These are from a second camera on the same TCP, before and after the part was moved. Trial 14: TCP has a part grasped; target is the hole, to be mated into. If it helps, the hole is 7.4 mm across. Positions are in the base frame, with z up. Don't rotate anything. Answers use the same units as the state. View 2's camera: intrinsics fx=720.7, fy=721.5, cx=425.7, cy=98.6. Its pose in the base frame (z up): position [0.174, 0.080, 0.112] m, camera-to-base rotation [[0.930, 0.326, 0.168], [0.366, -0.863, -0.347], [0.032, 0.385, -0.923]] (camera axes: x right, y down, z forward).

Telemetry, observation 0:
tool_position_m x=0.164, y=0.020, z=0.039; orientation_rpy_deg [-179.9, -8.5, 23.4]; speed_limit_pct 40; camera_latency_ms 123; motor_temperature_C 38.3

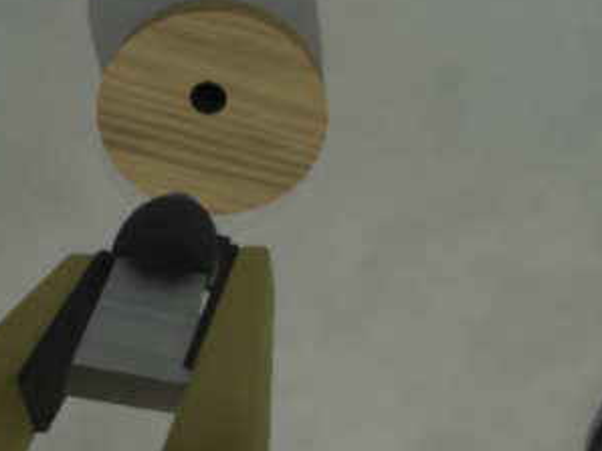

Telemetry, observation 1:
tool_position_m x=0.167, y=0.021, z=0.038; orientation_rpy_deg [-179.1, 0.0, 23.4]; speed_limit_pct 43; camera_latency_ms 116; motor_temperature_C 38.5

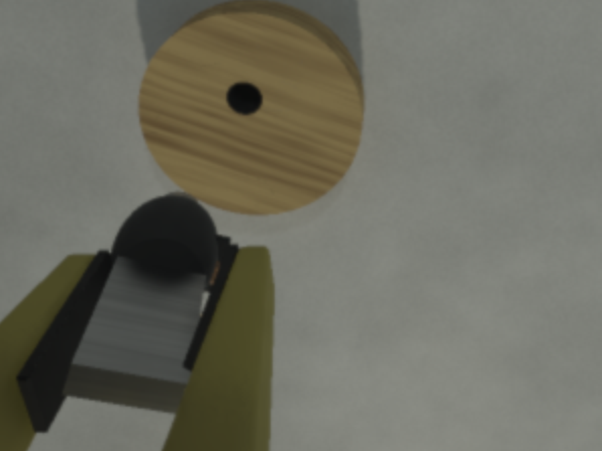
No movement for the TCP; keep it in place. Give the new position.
x=0.167, y=0.021, z=0.038
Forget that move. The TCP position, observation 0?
x=0.164, y=0.020, z=0.039
